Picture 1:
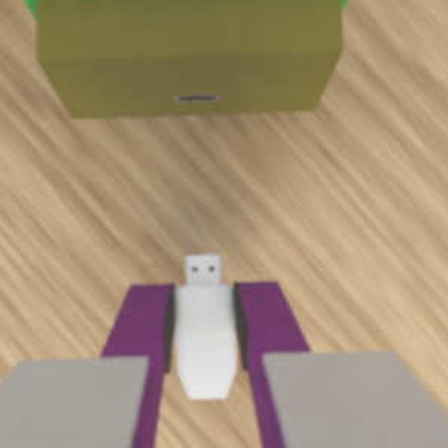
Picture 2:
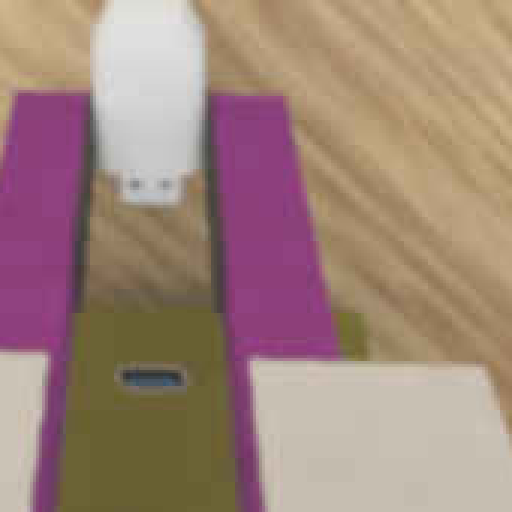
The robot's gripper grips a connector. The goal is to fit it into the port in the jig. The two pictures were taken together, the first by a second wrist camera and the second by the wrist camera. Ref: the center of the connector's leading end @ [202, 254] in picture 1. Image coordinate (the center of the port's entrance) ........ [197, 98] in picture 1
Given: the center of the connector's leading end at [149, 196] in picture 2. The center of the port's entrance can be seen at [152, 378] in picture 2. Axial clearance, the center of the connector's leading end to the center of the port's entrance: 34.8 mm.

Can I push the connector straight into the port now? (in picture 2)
Yes. It's lined up and straight, so slide it straight in.
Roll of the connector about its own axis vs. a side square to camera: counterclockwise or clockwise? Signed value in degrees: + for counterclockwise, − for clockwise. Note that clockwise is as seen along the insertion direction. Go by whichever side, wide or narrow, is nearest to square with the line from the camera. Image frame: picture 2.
-1
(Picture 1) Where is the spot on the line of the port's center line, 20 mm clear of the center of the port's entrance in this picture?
[200, 187]
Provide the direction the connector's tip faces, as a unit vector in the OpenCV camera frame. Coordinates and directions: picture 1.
[-0.03, -1.00, 0.05]
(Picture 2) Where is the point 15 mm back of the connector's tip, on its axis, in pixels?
[149, 105]
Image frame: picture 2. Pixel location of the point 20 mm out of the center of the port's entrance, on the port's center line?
[151, 278]
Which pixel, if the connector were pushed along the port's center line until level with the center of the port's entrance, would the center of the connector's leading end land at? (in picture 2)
[151, 378]
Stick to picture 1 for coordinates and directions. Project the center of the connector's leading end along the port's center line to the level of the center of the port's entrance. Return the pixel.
[197, 98]
